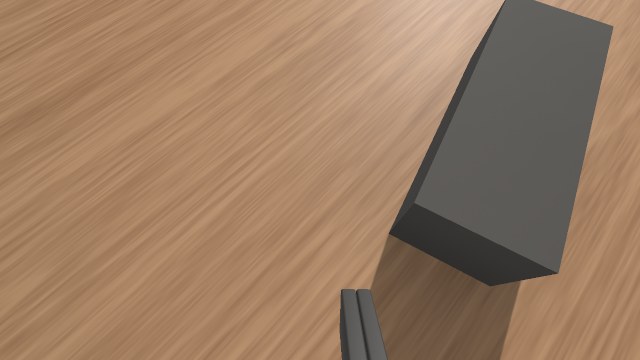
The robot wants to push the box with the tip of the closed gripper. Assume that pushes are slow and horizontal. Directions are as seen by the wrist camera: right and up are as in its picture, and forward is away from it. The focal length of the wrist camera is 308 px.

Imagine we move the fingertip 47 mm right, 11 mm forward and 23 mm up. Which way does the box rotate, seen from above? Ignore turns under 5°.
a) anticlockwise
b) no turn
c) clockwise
a
